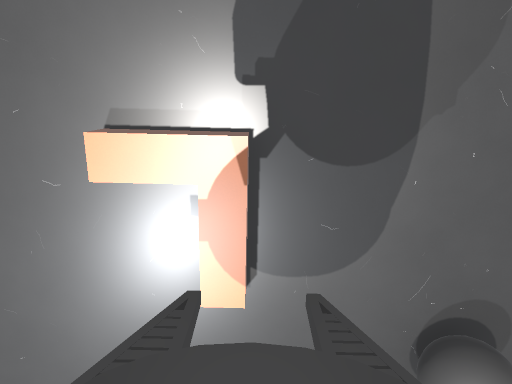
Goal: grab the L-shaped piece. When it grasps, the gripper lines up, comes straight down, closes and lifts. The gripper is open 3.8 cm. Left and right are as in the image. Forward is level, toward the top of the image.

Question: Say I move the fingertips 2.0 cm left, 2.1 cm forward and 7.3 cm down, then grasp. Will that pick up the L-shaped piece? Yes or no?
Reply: Yes

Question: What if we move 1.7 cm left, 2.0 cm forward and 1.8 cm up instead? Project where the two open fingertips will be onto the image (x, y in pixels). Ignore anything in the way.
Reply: (131, 271) and (261, 275)

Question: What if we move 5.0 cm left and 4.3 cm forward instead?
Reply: (43, 182) and (158, 184)

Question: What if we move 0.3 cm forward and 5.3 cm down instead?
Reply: (218, 232) and (291, 234)
